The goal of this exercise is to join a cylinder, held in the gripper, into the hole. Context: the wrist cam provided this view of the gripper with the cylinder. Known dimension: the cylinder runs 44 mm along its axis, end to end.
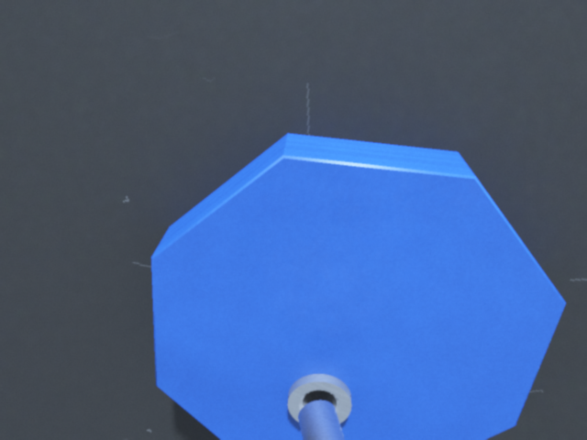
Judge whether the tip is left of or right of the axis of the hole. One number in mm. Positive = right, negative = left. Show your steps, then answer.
Tip at (317, 414), hole at (319, 405)
Gap along the axis ≈ 12.8 mm
Pushed straight in, it lands at (317, 370)
Its miss has a component of 2.3 px left
Scale that way ≈ 4.24 px/mm
Offset = 2.3 / 4.24 = 0.5 mm
So: -0.5
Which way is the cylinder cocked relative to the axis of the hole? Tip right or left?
left
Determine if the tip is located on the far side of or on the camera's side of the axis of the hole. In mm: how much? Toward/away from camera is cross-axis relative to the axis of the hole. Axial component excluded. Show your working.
Tip at (317, 414), hole at (319, 405)
Gap along the axis ≈ 12.8 mm
Pushed straight in, it lands at (317, 370)
Its miss has a component of 34.7 px towards the camera
Scale that way ≈ 3.16 px/mm
Offset = 34.7 / 3.16 = 11.0 mm
So: camera's side, 11.0 mm
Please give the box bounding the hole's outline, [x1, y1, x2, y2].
[302, 393, 336, 417]
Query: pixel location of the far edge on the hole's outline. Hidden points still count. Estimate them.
(319, 418)
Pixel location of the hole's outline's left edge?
(302, 405)
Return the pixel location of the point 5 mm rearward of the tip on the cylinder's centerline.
(322, 434)
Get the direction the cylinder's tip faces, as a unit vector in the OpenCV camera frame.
[-0.17, -0.44, 0.88]
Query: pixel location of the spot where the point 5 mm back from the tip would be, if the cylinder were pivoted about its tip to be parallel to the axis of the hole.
(316, 434)
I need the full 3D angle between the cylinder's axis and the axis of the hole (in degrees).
13 degrees
